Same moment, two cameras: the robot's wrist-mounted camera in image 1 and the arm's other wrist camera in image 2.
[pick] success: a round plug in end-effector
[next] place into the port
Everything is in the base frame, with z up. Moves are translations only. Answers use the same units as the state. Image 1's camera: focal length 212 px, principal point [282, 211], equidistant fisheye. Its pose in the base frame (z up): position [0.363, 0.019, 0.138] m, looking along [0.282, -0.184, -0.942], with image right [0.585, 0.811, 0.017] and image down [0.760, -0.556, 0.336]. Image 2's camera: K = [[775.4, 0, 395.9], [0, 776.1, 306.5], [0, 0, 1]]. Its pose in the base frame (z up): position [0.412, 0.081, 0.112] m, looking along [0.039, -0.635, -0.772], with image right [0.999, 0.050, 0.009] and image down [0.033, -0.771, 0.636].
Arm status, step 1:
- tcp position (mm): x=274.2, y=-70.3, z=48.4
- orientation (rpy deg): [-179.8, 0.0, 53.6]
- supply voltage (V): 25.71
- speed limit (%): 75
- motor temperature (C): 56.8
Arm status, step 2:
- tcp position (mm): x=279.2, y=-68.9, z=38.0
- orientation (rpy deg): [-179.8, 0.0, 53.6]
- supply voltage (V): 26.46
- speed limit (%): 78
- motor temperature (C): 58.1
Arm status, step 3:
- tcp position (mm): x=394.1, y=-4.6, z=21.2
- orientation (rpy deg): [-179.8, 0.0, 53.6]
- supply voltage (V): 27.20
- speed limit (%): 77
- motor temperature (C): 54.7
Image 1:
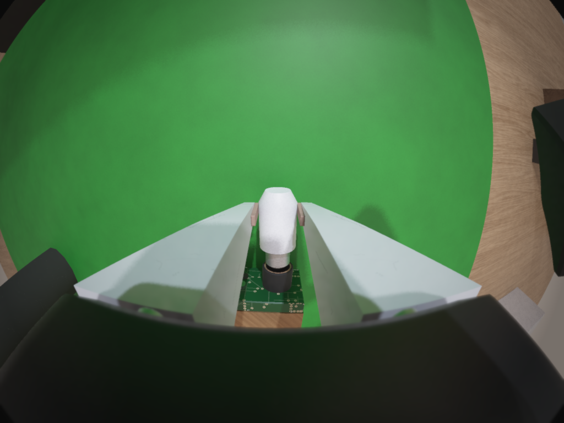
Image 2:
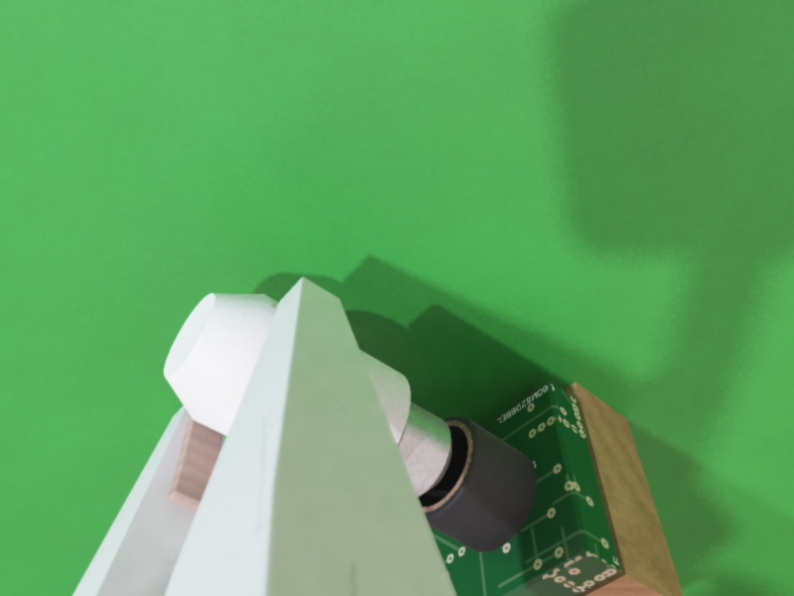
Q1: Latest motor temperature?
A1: 54.7 C
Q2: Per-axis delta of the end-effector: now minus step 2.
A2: x=114.9, y=64.3, z=-16.8
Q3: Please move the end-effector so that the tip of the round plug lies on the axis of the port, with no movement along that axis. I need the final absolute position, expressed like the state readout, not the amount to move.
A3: x=394.2, y=-4.5, z=21.1
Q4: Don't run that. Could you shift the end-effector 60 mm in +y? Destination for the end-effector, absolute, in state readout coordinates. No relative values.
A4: x=394.1, y=55.4, z=21.2
